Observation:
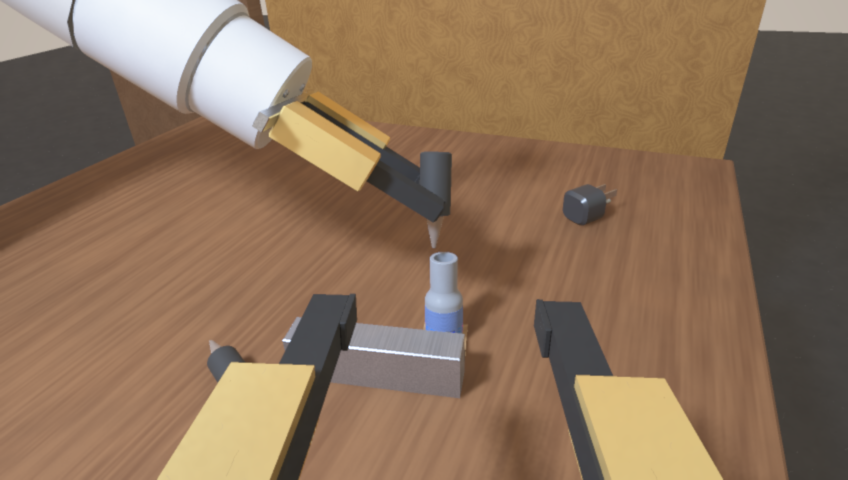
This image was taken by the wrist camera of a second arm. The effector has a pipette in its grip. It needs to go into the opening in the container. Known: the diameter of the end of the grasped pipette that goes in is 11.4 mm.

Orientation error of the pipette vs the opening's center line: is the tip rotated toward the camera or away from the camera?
Toward
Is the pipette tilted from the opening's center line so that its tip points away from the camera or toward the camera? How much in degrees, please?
16° toward
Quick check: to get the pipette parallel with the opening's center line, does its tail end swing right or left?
Left
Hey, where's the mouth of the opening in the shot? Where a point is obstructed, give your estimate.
[443, 257]
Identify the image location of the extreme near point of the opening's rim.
[443, 262]
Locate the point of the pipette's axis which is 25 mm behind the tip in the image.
[435, 206]
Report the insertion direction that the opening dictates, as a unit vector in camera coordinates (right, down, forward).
[0.02, 0.92, 0.39]
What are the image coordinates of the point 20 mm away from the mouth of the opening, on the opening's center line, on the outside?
[443, 227]
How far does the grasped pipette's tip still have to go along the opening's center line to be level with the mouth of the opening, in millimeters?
6.9 mm
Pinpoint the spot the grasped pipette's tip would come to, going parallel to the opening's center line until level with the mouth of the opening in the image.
[434, 257]
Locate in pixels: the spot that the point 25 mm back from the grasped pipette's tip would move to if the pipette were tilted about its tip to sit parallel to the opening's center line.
[433, 208]
